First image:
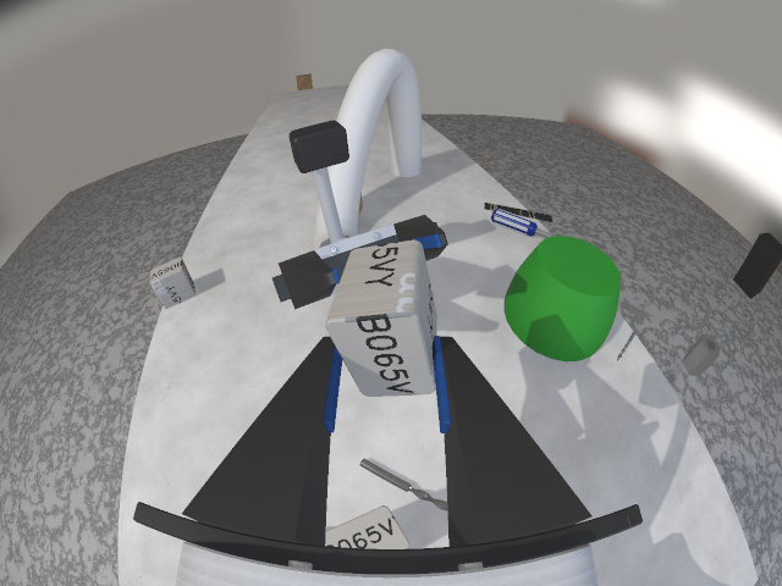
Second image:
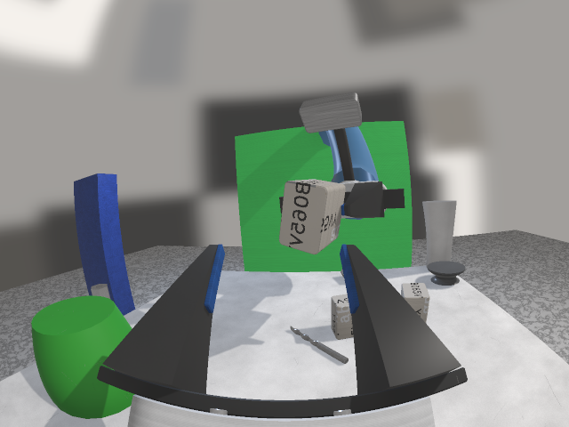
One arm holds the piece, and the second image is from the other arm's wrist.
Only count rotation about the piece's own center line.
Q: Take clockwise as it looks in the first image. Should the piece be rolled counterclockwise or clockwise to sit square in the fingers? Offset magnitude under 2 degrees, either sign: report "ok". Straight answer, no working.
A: clockwise
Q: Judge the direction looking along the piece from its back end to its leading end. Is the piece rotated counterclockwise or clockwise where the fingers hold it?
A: counterclockwise
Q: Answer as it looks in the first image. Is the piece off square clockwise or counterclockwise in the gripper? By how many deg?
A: 14 degrees counterclockwise
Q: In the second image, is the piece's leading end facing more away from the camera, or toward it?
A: toward
